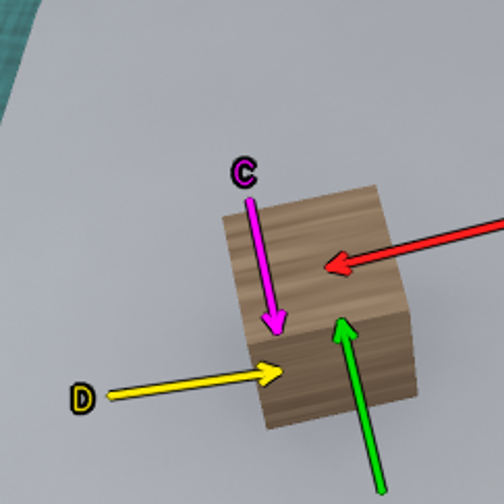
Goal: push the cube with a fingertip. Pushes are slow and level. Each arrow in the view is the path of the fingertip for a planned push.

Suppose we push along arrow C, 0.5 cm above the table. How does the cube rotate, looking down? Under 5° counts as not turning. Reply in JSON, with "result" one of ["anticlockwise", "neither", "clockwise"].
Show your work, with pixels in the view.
The push goes from (249, 200) to (277, 331).
In the view, it goes mostly down.
The center of mass is at (321, 307). Projected to the push's height, it's at (325, 336).
The push's line passes left of the center of mass.
Pushing down, left of the center of mass, turns it counterclockwise.
Answer: {"result": "anticlockwise"}
